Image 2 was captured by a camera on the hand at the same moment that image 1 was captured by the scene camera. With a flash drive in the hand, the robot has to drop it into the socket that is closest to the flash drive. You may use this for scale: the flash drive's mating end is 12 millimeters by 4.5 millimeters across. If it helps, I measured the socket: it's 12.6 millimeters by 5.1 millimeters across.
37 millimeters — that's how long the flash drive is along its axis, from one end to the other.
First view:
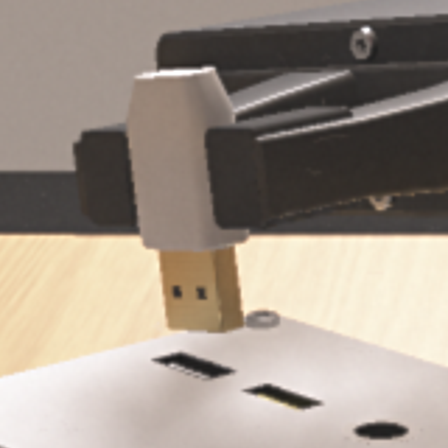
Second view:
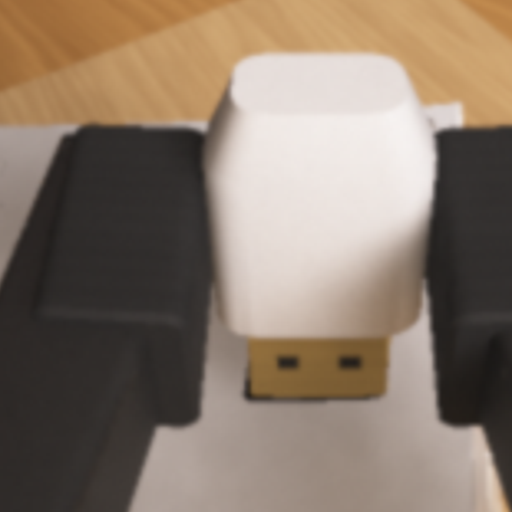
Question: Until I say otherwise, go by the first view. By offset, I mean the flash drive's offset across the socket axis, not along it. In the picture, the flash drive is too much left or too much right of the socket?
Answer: Too much right
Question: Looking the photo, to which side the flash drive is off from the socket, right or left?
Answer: Right
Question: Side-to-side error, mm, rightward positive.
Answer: 1.9 mm
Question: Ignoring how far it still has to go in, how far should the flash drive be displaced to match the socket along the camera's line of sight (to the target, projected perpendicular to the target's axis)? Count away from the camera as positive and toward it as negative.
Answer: -3.1 mm
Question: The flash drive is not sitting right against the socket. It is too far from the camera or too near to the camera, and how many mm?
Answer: Too far from the camera, by 3.1 mm.
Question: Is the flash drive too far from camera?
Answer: Yes
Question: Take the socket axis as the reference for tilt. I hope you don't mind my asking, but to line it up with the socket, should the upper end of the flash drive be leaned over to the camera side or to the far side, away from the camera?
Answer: Camera side
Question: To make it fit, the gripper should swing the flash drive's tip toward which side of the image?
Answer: Left
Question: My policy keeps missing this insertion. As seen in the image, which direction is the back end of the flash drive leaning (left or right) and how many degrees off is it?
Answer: Left, 5.0 degrees
